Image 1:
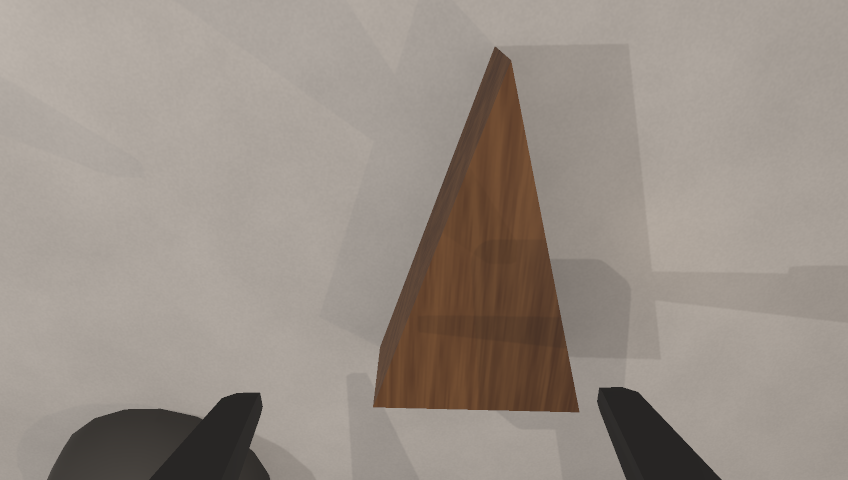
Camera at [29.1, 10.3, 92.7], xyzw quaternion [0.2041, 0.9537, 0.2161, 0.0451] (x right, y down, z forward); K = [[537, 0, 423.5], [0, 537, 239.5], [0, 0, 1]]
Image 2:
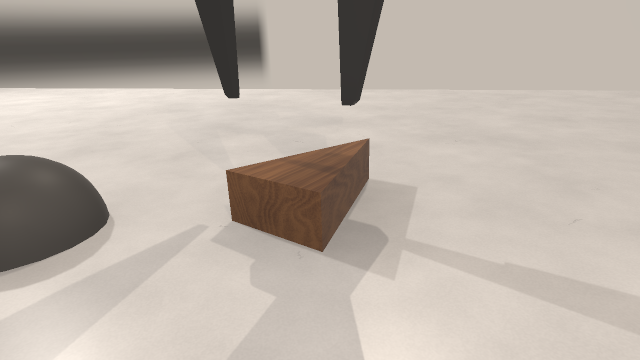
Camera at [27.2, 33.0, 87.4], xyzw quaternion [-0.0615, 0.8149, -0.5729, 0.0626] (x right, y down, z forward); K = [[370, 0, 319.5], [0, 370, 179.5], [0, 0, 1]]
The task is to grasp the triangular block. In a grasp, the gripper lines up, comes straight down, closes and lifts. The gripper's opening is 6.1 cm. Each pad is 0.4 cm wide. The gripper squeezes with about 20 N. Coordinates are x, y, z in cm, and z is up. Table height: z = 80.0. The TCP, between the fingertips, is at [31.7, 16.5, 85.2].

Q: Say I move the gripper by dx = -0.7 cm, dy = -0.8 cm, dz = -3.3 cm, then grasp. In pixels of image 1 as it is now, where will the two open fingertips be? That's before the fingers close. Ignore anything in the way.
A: [306, 264] and [572, 259]

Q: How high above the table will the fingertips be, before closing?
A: 1.8 cm

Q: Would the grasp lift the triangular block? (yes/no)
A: yes

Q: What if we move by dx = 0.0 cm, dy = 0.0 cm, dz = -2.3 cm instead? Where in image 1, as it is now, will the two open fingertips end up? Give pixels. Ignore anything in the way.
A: [289, 327] and [567, 323]
